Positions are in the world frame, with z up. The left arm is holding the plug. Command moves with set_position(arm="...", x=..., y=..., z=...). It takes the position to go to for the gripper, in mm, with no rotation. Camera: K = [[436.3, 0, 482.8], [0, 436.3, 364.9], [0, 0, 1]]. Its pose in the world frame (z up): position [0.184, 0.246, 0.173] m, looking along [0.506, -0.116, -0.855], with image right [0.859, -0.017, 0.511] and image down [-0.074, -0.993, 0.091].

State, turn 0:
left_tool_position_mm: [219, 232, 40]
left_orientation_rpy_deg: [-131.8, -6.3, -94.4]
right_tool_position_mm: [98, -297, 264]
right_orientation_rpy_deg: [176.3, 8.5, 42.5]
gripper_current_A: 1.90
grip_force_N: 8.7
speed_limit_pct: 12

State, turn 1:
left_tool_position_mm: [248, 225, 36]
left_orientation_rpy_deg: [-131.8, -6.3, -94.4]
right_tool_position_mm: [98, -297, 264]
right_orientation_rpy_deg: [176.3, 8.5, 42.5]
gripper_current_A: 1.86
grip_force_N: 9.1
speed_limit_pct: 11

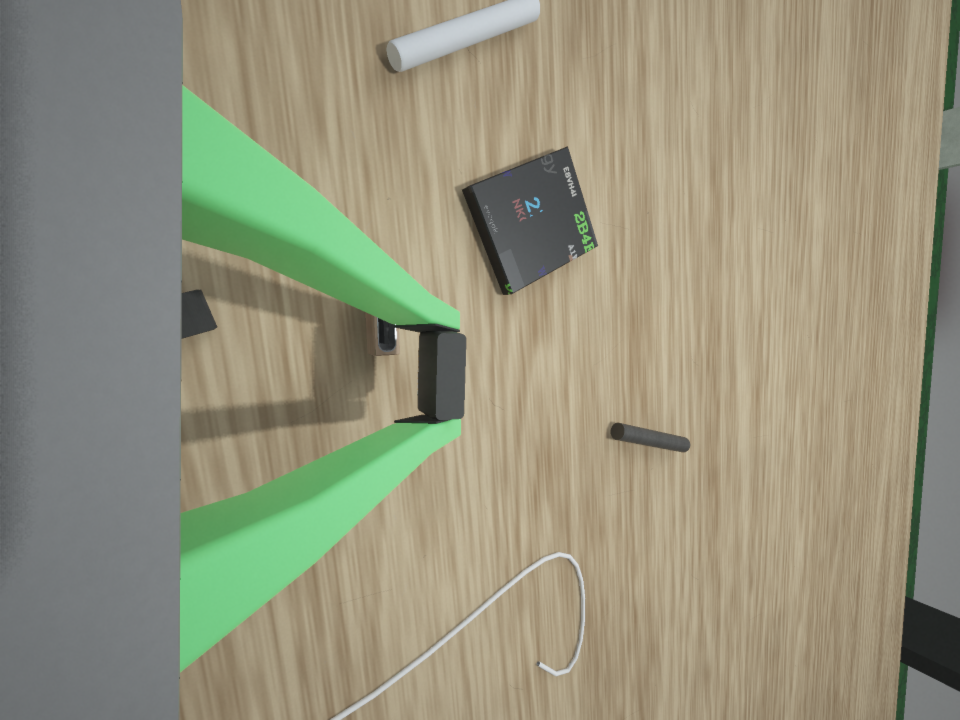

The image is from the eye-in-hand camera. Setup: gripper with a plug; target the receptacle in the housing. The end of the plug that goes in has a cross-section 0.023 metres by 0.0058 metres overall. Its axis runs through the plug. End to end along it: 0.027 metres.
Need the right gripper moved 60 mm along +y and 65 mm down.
set_position(arm="right", x=98, y=-237, z=199)
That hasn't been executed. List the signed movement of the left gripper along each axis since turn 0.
[29, -7, -4]
